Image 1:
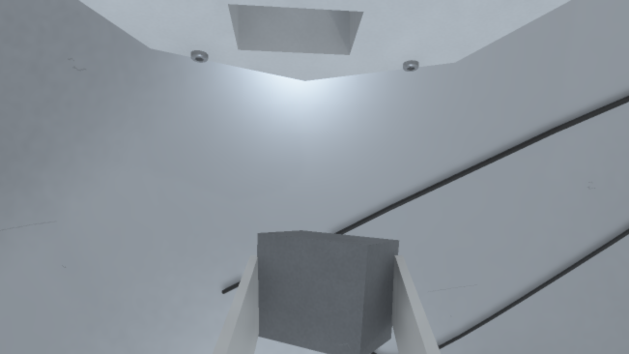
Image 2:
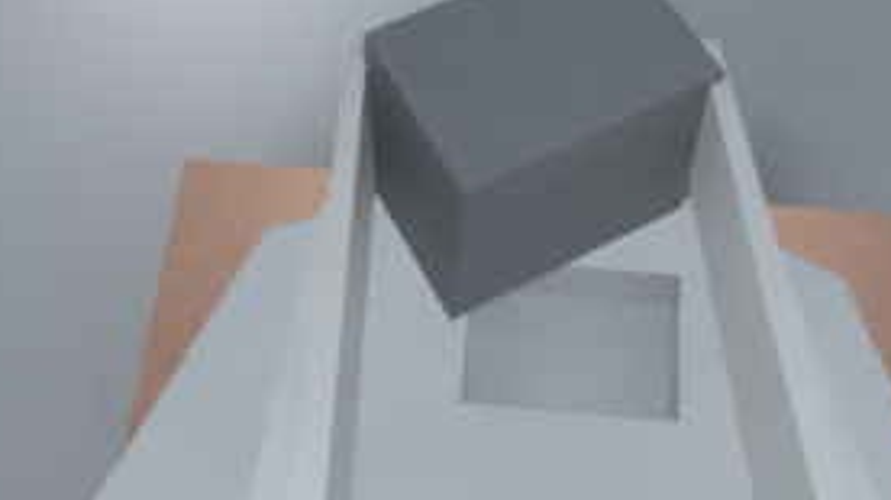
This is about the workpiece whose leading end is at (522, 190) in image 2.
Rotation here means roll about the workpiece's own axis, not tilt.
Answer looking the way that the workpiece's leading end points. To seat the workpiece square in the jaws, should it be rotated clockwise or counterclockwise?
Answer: Clockwise
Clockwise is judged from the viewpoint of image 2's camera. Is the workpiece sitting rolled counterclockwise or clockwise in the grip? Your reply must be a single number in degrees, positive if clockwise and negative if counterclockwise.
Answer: -28.6
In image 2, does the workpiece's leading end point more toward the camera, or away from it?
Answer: Away
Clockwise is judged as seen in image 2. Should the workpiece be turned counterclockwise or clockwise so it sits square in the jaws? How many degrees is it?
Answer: 28.6° clockwise
